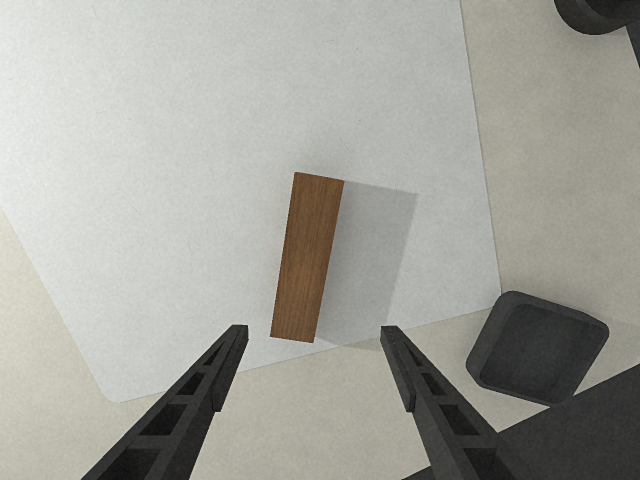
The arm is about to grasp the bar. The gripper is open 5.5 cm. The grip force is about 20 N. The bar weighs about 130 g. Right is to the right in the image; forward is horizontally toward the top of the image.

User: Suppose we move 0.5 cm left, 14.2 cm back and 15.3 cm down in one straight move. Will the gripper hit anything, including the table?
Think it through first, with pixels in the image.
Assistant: Path of the gripper's tip: (314, 332) to (311, 375)
Height above the table: 17.9 cm to 2.6 cm
Nothing is in the way.
Answer: No

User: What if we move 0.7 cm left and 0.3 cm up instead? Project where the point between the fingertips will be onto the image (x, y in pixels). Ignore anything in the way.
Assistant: (298, 336)

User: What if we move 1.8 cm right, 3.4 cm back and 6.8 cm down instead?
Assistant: (341, 322)

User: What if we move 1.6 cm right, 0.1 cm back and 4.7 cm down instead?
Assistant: (342, 290)

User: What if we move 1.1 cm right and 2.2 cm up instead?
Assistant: (347, 366)
